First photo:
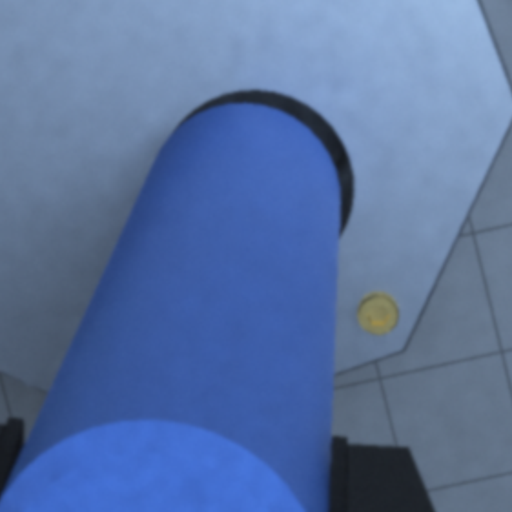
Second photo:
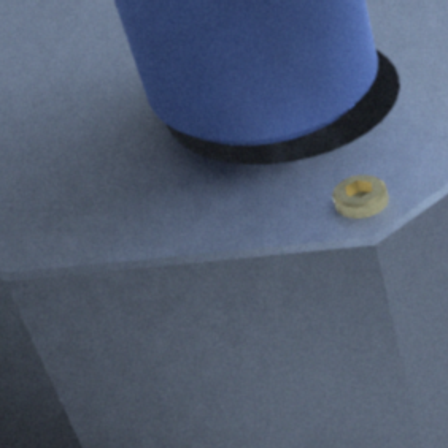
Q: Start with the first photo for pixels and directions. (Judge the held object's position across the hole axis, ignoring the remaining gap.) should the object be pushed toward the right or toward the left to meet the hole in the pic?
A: toward the right
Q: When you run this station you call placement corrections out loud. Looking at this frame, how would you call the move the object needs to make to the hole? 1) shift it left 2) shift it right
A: 2
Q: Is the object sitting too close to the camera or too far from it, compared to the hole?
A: Too far
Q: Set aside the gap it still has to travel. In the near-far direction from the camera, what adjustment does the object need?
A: Move it nearer the camera.
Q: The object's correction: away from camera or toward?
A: Toward the camera.
